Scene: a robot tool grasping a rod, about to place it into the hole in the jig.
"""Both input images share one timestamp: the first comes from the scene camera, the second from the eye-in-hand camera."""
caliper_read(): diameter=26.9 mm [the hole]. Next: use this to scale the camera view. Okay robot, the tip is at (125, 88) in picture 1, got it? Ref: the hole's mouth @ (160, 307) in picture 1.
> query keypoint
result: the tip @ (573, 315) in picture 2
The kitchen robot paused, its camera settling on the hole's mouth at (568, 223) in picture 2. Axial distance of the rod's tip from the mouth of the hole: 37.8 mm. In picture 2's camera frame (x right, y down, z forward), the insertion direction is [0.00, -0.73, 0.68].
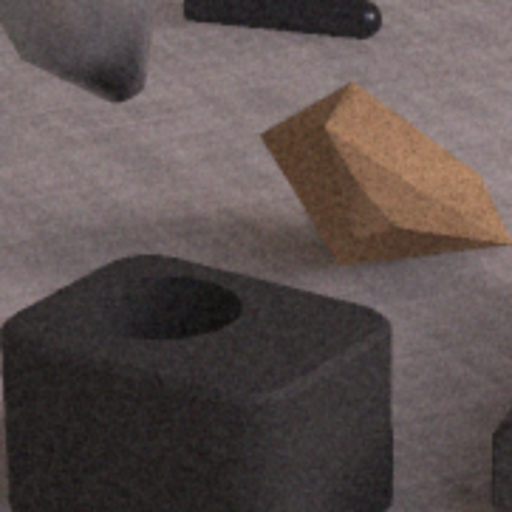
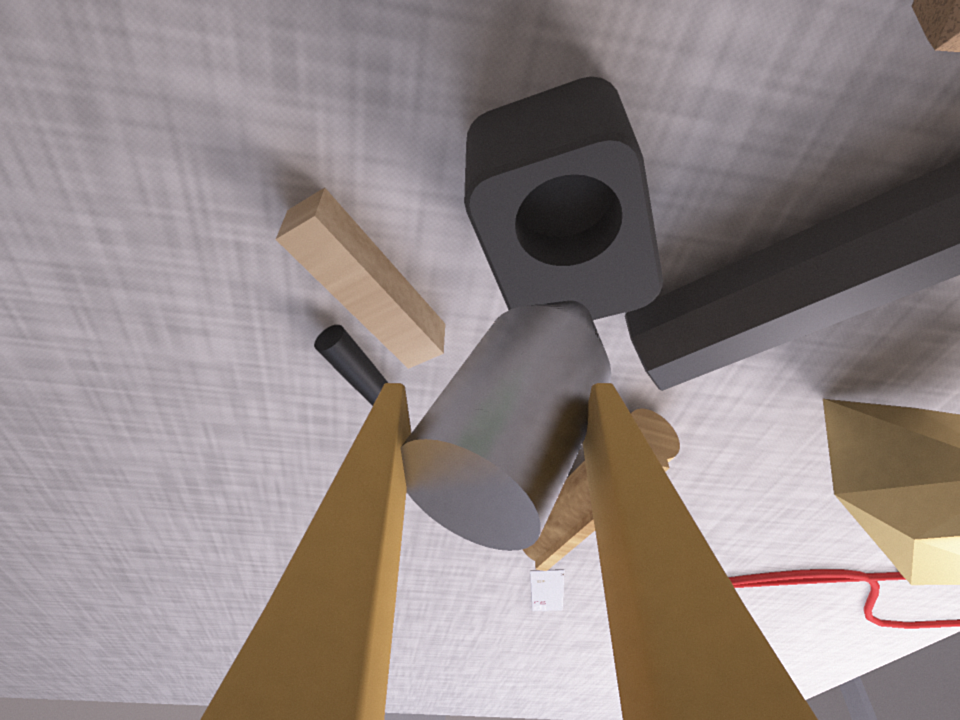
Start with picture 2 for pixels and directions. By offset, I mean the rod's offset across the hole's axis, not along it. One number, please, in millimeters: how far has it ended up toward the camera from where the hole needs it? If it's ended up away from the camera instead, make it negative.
+3.9 mm

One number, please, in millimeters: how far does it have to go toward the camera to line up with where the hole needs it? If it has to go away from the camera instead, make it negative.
-3.9 mm

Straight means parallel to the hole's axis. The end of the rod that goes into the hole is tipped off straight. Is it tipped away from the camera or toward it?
away

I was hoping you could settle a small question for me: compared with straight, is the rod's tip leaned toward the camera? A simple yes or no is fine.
No

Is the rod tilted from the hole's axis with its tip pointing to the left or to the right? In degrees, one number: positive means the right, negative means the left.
25

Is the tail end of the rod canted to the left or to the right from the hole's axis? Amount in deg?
Left, 25°

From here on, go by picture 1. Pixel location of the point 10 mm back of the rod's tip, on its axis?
(98, 39)

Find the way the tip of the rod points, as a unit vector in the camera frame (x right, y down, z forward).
[0.34, 0.67, 0.66]

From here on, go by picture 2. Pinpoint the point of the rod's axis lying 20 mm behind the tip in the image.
(536, 378)

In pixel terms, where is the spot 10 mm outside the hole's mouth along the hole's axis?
(572, 247)

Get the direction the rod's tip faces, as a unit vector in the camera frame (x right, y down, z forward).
[0.45, -0.62, 0.65]

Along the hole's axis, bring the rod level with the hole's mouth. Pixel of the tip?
(557, 212)

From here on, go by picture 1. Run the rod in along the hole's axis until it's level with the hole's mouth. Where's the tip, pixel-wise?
(134, 306)

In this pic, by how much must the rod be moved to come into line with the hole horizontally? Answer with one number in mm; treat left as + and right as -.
-4.4 mm

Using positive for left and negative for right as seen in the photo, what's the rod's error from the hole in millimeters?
+4.4 mm
